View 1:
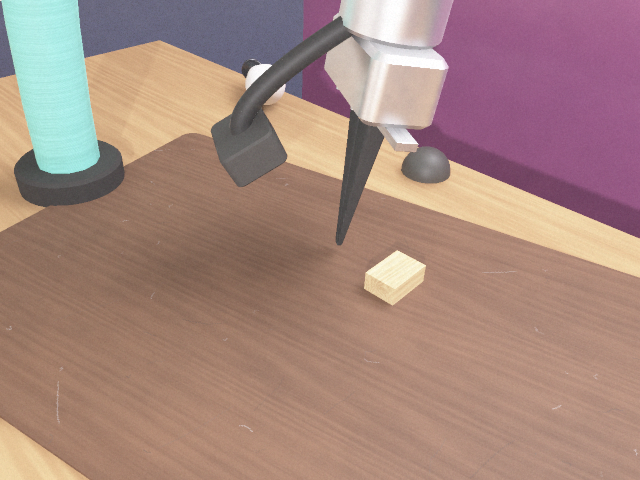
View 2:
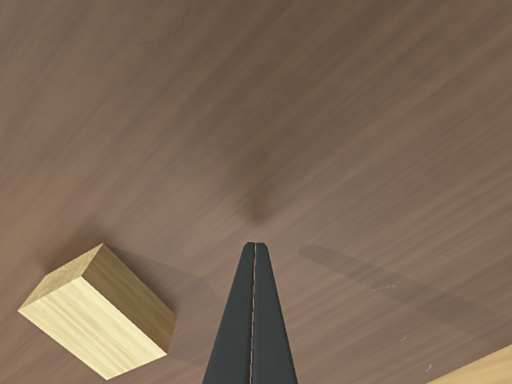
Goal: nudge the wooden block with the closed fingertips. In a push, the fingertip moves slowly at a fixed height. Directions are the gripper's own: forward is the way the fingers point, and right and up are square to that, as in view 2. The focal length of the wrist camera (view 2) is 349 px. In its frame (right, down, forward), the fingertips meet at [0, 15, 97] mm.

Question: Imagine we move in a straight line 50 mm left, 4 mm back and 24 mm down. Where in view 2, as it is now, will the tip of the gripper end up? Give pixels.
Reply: [93, 302]

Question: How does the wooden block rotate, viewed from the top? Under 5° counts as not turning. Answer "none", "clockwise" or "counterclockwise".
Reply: counterclockwise
